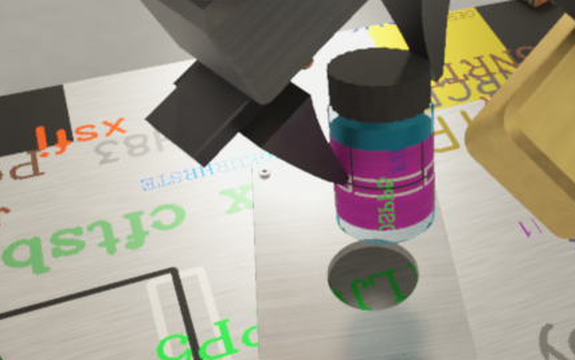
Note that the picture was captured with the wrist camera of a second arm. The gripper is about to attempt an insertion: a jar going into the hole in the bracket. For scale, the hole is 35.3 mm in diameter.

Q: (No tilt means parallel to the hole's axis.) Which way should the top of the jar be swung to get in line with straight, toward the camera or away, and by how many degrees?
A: Toward the camera, 15.4°

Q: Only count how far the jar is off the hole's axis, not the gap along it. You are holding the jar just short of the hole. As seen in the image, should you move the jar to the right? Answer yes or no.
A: No

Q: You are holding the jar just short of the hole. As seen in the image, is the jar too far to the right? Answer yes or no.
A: Yes

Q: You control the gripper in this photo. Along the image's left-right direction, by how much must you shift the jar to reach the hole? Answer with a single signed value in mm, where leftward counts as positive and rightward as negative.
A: +4.8 mm

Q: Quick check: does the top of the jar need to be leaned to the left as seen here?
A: No.

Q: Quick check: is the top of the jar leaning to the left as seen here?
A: Yes.

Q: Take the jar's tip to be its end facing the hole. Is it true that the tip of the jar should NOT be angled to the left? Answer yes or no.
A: no

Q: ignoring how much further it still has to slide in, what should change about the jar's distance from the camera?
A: make it farther

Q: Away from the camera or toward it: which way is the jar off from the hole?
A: toward
